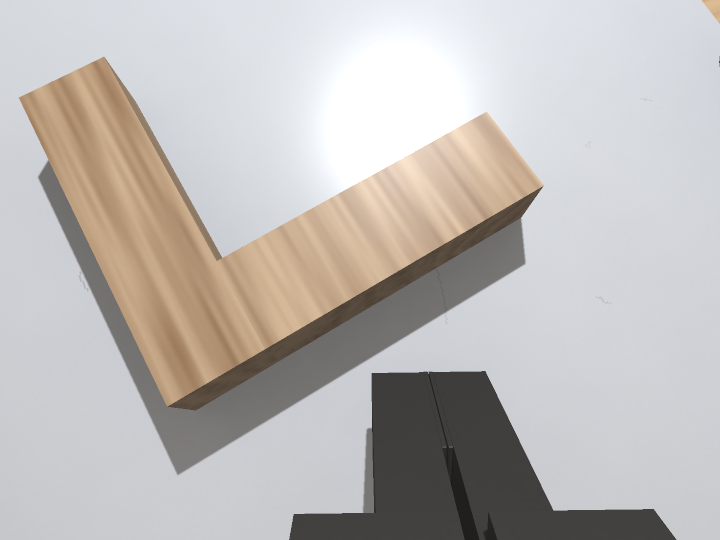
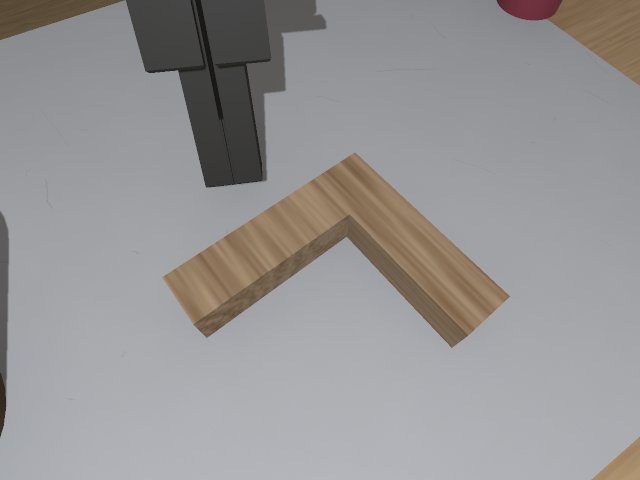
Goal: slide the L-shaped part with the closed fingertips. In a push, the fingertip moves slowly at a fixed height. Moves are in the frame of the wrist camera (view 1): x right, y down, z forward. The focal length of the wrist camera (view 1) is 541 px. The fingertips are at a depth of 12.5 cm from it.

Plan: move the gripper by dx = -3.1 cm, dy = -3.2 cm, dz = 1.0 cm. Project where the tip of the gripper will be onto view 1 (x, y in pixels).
[297, 273]

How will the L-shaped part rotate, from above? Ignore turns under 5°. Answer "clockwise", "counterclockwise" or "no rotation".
no rotation

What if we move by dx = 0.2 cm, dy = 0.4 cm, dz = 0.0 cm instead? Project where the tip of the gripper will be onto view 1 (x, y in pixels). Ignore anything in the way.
[437, 431]

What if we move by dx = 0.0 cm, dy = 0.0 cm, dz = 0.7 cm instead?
[424, 406]
